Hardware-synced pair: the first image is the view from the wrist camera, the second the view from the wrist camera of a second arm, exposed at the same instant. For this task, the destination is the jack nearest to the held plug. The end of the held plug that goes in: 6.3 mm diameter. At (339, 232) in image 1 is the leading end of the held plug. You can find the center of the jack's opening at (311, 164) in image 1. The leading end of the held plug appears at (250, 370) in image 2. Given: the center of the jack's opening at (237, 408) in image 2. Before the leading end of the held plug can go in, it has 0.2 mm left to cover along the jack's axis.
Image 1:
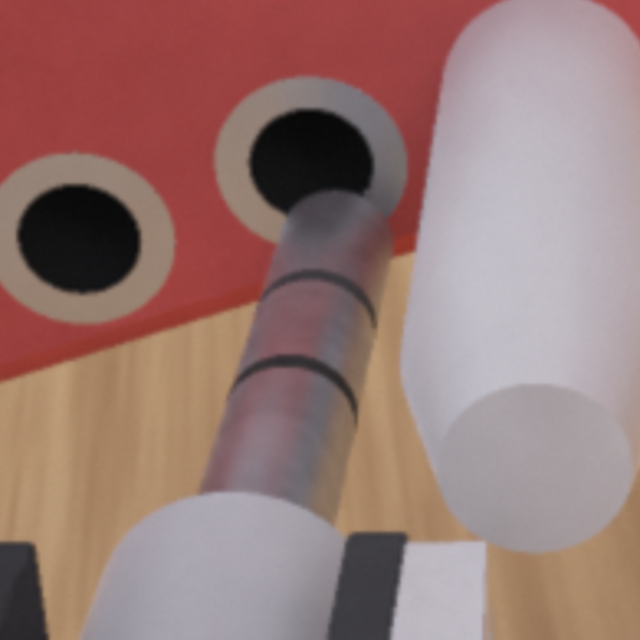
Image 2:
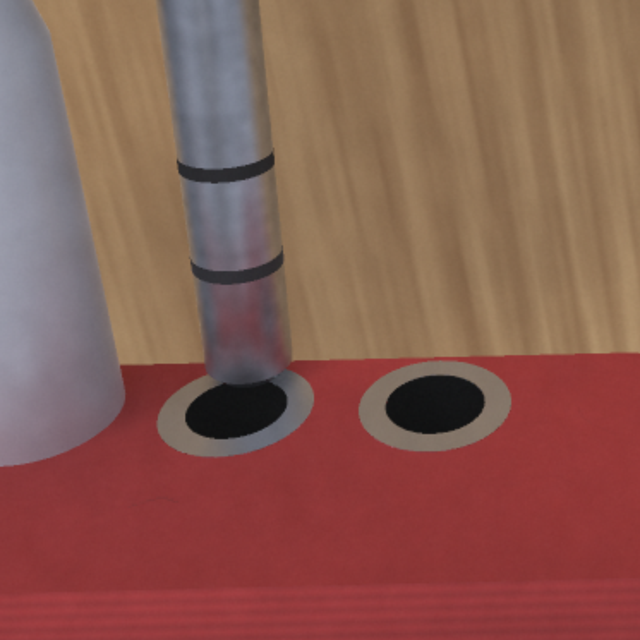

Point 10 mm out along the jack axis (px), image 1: (285, 257)
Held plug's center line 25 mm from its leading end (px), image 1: (260, 529)
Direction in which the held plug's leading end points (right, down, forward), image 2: [0.00, 0.93, 0.38]
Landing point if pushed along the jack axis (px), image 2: (251, 373)
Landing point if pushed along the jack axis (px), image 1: (340, 230)

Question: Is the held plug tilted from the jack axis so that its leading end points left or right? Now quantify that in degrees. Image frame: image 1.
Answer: Right, 1°

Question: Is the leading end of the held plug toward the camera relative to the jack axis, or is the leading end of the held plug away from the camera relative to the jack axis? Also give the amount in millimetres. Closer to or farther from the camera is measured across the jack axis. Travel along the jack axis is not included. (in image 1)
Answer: Away, 4 mm

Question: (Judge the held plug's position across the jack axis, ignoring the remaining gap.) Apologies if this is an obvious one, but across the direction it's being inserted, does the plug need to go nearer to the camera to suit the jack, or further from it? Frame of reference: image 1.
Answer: nearer

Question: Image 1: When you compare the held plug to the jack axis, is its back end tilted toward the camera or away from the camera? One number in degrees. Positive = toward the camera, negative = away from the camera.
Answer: -1
